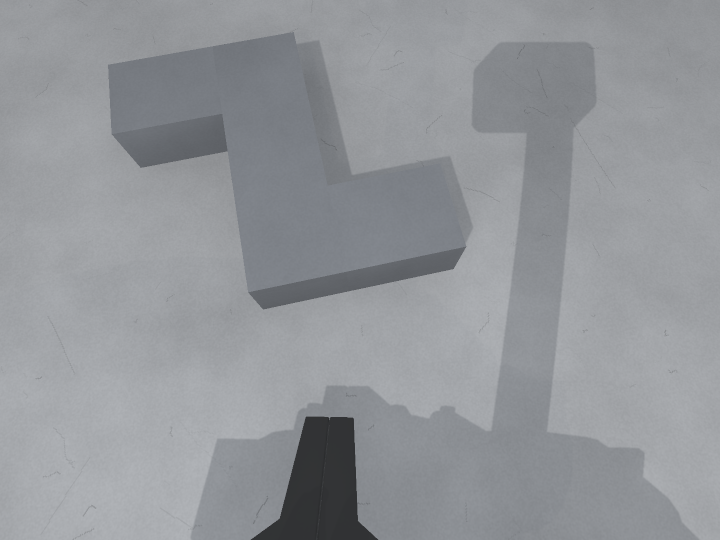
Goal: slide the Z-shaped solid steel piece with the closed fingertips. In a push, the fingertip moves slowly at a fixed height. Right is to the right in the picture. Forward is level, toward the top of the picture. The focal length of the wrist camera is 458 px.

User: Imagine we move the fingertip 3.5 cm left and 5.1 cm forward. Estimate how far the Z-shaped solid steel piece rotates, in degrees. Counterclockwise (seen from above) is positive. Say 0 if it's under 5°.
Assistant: -12

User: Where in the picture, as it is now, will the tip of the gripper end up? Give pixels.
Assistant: (226, 262)

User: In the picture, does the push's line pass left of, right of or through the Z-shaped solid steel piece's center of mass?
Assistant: Left of it

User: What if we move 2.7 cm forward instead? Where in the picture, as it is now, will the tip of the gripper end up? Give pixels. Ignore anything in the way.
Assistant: (331, 337)
